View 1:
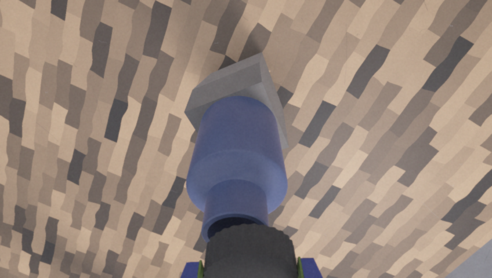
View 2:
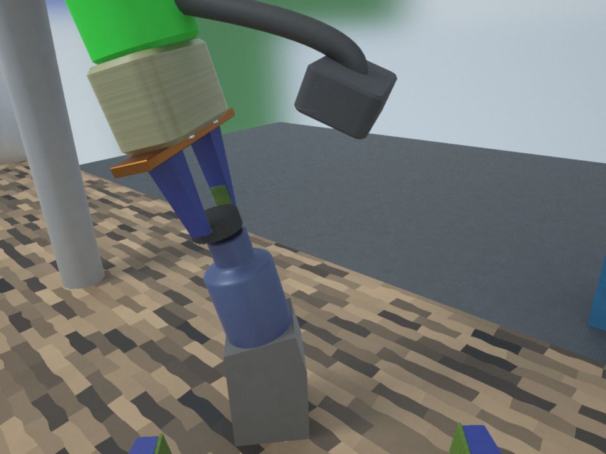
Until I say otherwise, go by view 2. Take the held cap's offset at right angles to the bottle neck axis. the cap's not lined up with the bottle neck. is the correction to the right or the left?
to the right

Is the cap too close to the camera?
Yes.
